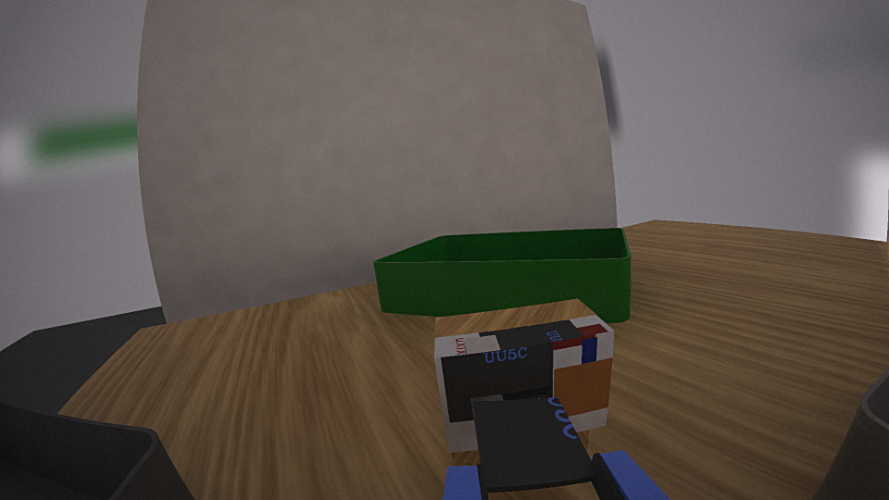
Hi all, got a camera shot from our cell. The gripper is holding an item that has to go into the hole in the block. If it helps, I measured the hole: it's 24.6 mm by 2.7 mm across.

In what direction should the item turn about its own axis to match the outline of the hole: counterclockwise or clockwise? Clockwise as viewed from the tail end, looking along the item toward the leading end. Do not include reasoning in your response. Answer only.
counterclockwise

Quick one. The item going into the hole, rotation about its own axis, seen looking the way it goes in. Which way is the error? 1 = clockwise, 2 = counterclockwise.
1

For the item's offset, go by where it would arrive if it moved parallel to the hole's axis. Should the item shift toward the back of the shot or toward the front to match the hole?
Toward the back

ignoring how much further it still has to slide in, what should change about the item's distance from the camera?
make it farther

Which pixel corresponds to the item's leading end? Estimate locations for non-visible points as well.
(515, 402)

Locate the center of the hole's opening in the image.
(511, 396)

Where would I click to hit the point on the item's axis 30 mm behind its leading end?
(541, 479)

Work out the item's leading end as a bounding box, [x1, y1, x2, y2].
[472, 396, 557, 407]

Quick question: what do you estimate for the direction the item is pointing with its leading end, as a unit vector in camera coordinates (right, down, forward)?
[-0.01, -0.17, 0.99]

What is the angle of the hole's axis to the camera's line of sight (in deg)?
35.2°

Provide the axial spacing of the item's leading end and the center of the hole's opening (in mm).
9.9 mm

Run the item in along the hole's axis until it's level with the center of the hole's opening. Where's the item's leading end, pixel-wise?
(509, 384)

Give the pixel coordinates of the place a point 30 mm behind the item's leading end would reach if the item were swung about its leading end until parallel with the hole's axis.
(541, 479)
